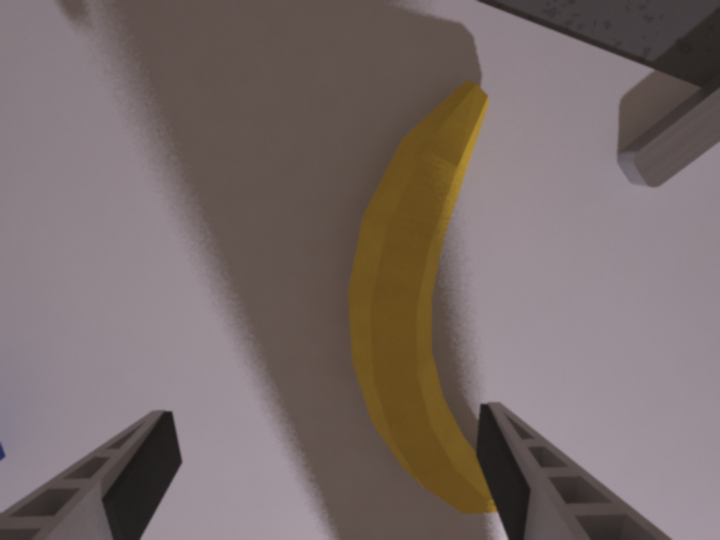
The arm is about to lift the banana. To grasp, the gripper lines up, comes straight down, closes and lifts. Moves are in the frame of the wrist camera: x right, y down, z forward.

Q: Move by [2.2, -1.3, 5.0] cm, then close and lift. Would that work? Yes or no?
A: Yes
